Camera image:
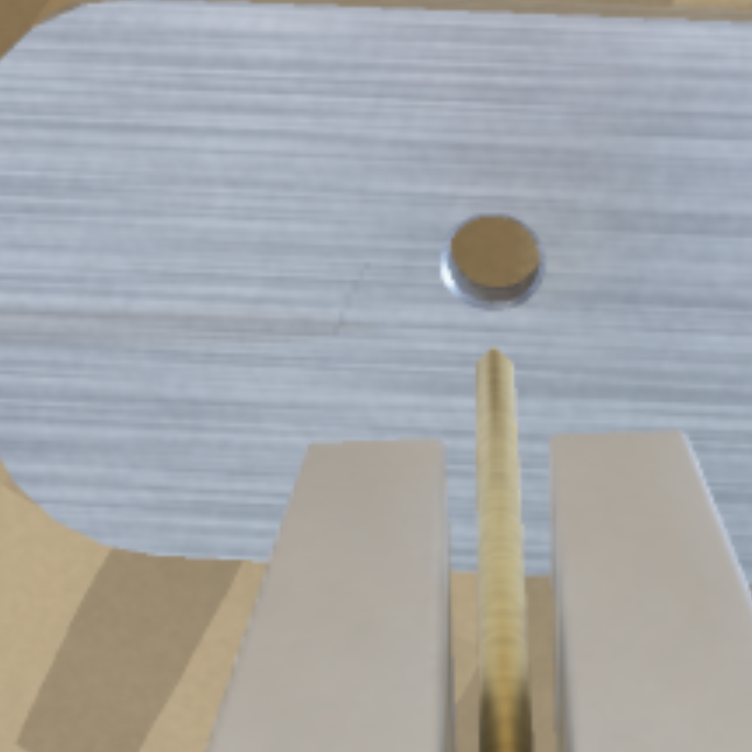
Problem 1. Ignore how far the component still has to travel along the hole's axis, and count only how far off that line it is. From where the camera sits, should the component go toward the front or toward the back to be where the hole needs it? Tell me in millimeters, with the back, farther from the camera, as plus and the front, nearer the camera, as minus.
-4 mm

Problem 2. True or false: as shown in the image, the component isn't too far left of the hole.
True

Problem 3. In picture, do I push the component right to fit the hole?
No

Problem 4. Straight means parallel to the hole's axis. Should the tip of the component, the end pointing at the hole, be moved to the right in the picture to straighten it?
Yes

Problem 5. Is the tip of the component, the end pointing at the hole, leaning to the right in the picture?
No

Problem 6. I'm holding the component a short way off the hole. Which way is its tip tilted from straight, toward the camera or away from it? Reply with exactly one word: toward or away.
away

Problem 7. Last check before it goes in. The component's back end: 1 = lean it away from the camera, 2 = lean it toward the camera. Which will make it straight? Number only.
1

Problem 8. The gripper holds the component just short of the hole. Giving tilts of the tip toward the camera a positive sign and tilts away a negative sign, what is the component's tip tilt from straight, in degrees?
-2°
